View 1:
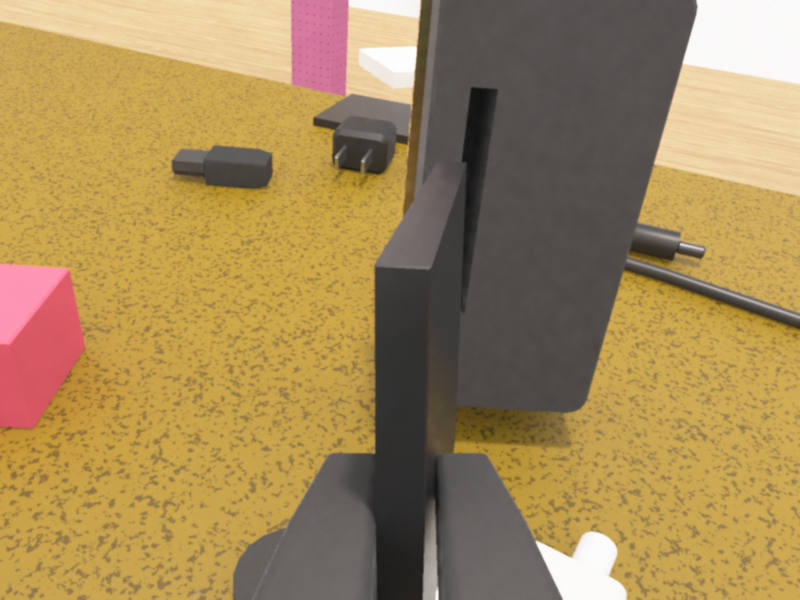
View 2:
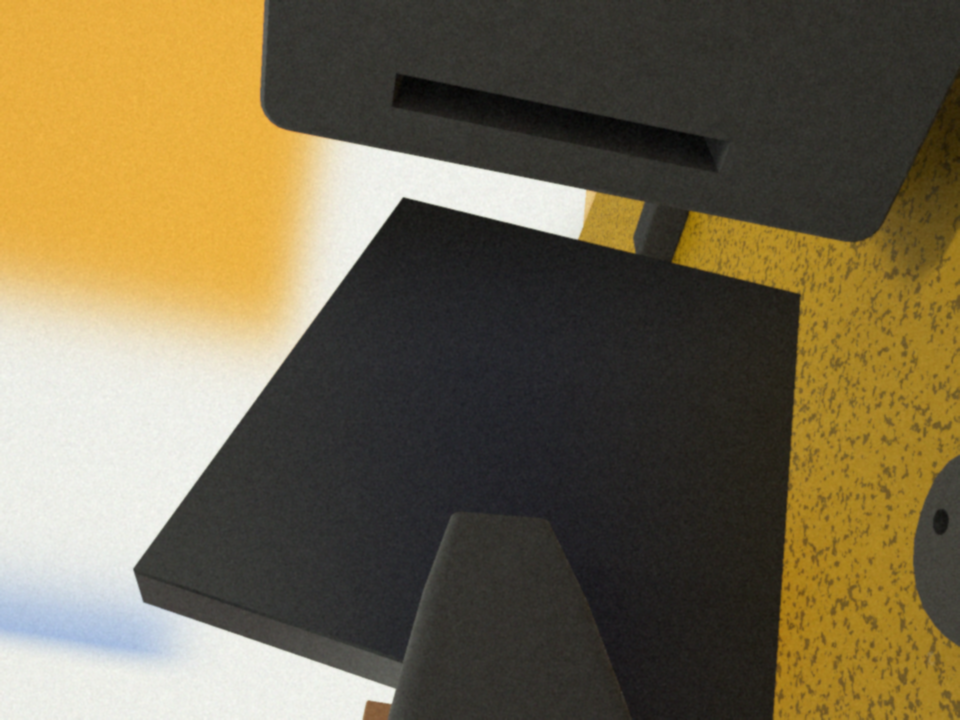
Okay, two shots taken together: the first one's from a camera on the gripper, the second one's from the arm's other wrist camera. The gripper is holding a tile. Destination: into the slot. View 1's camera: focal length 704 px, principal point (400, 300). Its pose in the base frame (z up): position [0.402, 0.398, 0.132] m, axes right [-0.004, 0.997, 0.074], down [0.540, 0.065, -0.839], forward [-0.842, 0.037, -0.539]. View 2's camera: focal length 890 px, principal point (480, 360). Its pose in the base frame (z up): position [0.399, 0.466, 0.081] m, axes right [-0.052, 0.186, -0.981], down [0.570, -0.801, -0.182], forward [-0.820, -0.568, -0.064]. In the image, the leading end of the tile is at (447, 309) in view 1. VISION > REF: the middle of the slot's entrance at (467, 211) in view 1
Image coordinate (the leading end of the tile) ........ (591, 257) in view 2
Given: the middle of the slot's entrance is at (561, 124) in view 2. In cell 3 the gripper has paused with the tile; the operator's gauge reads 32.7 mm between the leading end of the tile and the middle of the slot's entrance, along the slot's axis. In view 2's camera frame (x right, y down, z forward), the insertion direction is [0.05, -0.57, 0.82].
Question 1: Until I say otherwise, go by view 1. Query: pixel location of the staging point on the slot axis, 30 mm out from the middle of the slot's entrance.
(479, 281)
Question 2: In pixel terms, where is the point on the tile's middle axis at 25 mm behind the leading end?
(435, 364)
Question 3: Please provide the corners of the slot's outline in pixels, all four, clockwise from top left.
(470, 86), (498, 88), (464, 314), (441, 312)
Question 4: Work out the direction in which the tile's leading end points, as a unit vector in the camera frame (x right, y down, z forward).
[0.14, -0.32, 0.94]
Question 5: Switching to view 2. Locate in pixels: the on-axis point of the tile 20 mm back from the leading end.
(556, 350)
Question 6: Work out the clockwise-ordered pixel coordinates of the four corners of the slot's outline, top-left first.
(396, 73), (731, 141), (719, 173), (391, 106)
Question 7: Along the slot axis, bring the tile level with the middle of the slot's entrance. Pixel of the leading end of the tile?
(581, 163)
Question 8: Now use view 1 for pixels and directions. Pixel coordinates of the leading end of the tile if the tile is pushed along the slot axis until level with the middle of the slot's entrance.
(439, 228)
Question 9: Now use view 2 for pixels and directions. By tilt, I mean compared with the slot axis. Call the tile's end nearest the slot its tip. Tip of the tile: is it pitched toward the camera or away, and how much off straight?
Toward, 4°
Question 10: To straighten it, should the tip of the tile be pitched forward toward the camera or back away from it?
The tip should be pitched back away from the camera.
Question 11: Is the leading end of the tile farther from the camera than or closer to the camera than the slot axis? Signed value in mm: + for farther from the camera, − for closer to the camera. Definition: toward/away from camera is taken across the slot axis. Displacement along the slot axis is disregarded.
6.9
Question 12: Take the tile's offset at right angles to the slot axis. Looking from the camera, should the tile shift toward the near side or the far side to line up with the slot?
Near side
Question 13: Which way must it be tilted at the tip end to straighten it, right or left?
left
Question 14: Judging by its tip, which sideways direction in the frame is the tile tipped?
Right
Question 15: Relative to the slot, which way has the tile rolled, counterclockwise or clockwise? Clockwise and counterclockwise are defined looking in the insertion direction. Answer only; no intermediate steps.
Counterclockwise
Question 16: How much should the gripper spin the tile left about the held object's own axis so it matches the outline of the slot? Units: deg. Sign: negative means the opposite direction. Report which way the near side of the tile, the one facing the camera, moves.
-5
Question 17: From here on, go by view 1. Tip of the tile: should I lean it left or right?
Left.
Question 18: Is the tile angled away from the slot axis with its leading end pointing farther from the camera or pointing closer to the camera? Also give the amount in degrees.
15° farther
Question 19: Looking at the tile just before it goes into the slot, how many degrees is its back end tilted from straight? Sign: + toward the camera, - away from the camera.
+15°
